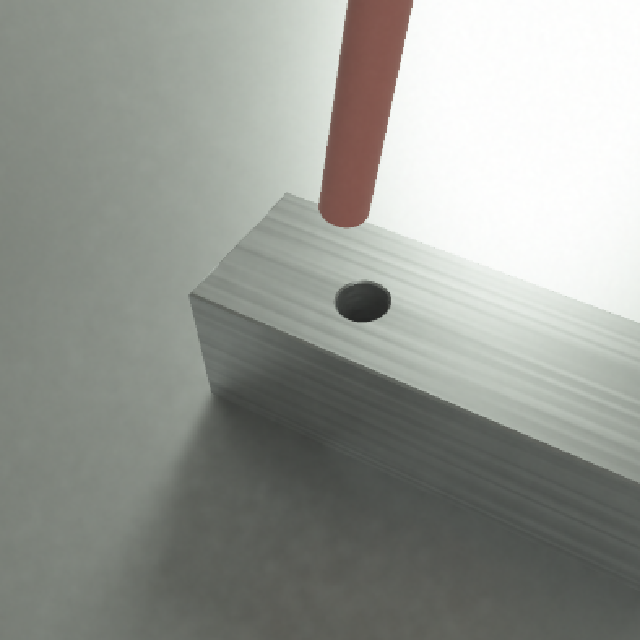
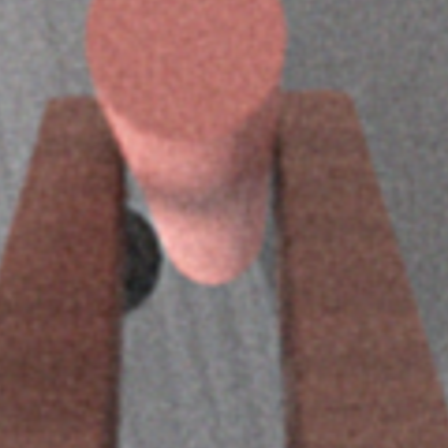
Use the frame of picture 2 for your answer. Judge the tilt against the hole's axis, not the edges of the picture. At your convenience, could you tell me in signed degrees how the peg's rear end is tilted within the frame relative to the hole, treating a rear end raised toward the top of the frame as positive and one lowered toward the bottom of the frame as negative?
+12°
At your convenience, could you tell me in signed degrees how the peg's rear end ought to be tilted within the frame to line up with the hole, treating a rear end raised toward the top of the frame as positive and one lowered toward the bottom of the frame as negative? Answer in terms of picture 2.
-12°
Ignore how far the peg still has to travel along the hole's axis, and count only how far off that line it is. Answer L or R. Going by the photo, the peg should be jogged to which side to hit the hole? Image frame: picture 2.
L
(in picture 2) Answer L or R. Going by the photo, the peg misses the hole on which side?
R
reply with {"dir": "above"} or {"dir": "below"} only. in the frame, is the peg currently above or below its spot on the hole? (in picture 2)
{"dir": "above"}
